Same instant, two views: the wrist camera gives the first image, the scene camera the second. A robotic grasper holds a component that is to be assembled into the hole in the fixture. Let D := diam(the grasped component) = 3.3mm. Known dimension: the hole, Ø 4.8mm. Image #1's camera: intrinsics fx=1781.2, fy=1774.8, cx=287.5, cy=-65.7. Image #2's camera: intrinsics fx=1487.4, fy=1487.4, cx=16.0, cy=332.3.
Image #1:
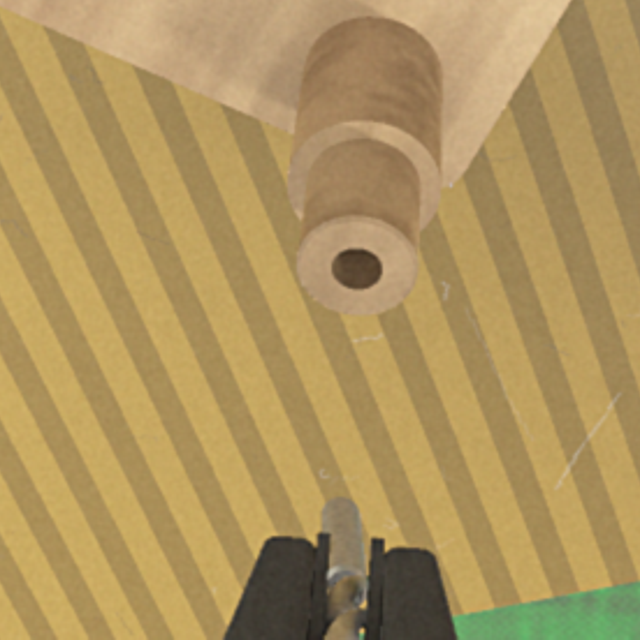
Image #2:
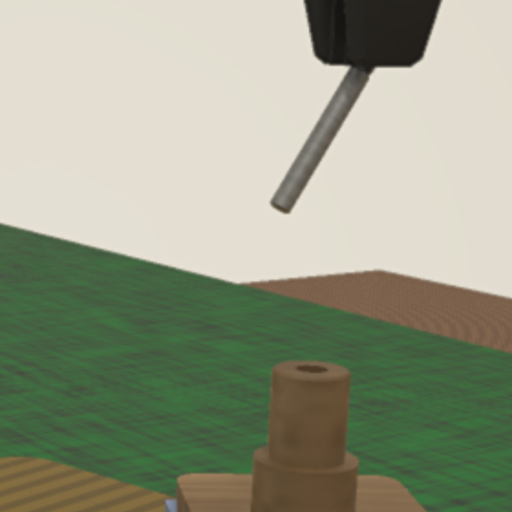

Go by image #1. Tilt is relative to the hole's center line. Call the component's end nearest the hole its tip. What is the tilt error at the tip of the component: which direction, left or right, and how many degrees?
Left, 2°

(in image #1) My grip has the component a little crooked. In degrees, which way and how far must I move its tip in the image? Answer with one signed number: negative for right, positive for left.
-2°

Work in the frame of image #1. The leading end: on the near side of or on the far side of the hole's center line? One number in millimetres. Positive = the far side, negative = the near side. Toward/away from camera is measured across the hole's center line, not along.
+7

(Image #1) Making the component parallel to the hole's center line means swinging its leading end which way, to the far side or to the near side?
near side

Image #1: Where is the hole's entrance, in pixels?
(357, 269)

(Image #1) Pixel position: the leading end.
(340, 516)

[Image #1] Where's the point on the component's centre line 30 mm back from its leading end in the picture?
(346, 619)

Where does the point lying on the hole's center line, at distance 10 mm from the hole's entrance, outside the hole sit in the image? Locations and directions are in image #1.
(351, 338)

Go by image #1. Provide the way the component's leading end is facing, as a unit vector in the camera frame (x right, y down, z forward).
[0.02, 0.10, 0.99]

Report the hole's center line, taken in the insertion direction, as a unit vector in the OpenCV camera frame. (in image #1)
[0.08, -0.44, 0.90]

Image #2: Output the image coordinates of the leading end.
(278, 209)

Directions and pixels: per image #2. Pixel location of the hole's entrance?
(311, 369)

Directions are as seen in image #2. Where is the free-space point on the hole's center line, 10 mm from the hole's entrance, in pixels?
(315, 301)

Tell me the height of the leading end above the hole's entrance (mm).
24 mm

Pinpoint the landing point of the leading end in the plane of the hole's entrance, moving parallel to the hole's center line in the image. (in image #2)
(269, 373)

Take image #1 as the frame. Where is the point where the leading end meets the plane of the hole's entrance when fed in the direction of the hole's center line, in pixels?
(355, 333)

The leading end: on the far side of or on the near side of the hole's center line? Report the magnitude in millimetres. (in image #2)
near side, 4 mm

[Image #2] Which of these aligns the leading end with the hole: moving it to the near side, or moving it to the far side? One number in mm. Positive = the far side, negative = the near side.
+4
